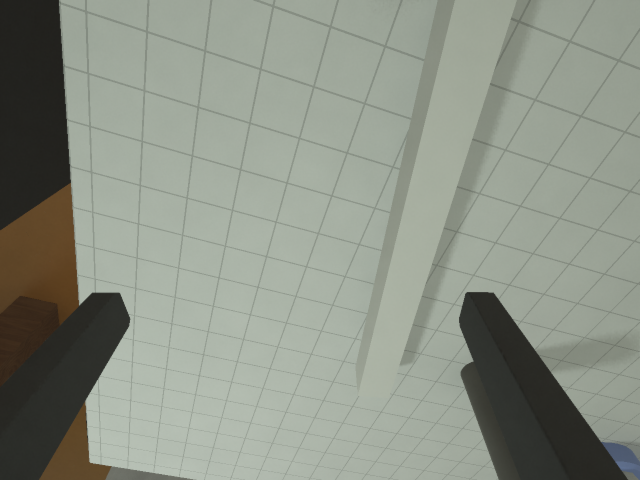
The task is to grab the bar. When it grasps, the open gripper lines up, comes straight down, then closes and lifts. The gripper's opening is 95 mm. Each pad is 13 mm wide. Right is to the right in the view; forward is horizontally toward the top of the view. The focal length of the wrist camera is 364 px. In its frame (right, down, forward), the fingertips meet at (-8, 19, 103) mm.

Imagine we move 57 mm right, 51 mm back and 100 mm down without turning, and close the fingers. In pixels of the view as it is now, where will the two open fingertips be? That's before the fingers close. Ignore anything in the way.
(325, 254) and (488, 254)

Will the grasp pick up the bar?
Yes

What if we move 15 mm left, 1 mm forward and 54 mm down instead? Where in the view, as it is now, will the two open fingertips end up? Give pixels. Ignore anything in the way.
(148, 214) and (382, 213)

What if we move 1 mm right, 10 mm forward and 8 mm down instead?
(132, 262) and (464, 262)

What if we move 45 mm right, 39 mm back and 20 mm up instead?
(284, 454) and (611, 456)
